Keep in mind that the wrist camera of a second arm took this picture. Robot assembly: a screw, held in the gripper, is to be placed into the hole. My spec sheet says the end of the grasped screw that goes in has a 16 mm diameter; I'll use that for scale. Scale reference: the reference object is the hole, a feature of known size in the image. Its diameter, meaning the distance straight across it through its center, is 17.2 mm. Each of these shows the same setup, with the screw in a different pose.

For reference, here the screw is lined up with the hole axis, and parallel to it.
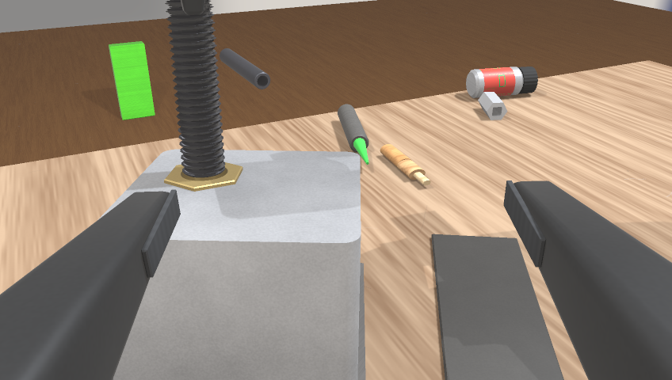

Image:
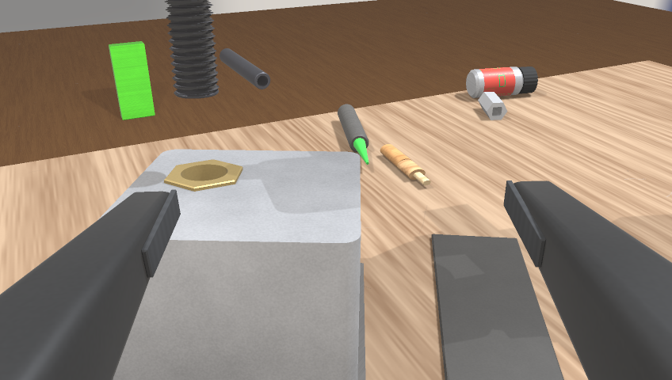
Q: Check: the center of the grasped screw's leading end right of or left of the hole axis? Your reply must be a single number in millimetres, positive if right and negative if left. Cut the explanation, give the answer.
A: 0

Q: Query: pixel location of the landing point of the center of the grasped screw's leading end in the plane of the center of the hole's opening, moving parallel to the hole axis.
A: (203, 170)

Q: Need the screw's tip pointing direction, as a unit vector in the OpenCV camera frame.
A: [0.00, 0.92, 0.38]

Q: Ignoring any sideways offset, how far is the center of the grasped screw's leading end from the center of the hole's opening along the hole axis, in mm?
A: 29 mm
